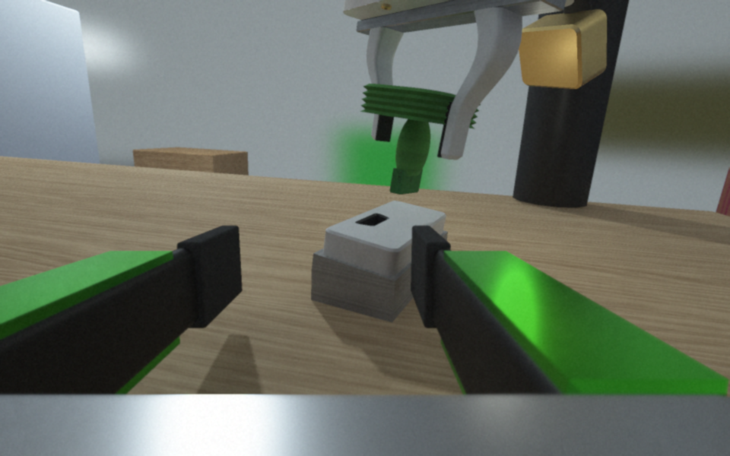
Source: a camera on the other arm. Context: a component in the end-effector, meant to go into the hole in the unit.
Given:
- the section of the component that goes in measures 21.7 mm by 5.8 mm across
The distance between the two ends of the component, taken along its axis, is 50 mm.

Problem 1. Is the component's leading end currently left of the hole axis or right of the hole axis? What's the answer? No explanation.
Right

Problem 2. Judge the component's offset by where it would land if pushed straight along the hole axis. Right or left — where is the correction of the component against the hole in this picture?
Left

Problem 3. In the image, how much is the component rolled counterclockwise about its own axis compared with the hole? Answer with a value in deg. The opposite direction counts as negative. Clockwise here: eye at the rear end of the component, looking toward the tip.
-14

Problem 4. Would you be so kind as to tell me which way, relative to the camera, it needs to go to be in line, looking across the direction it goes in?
Toward the camera
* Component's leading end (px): x=405, y=192
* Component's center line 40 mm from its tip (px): x=419, y=113
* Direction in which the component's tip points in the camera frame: [-0.14, 0.94, 0.30]
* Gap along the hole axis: 11 mm
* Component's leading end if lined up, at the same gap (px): x=377, y=197
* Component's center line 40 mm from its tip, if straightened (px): x=419, y=113
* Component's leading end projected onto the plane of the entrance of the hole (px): x=401, y=212
